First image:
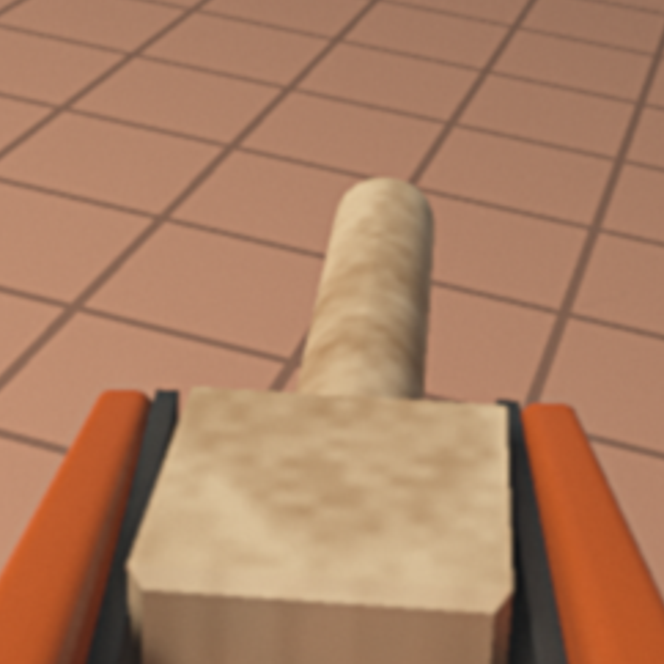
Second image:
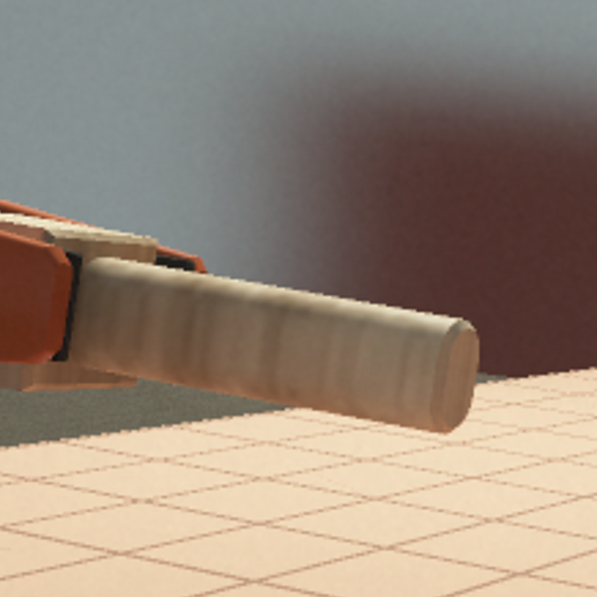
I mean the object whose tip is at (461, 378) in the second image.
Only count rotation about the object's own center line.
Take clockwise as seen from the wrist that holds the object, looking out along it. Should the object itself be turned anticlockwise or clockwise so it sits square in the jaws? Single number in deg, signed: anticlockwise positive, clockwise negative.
0

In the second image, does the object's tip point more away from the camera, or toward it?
Toward
